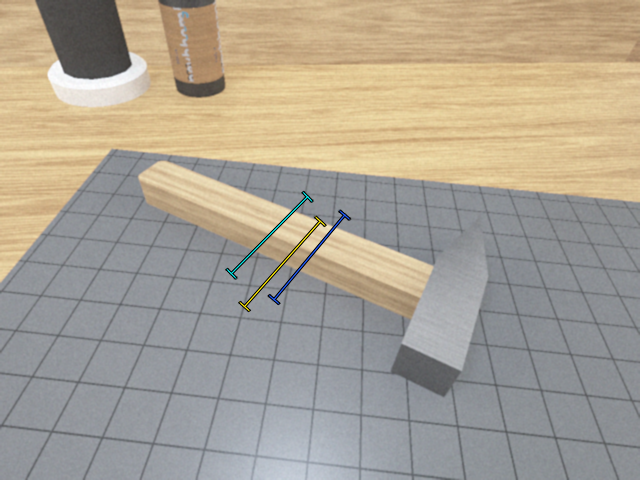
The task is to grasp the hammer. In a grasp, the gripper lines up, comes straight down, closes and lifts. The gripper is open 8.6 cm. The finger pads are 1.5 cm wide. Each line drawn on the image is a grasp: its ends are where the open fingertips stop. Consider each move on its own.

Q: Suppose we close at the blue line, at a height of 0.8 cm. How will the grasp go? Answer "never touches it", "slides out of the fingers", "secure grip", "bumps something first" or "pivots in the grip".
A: pivots in the grip

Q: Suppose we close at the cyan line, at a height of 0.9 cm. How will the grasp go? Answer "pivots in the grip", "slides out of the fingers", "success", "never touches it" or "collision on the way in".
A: pivots in the grip
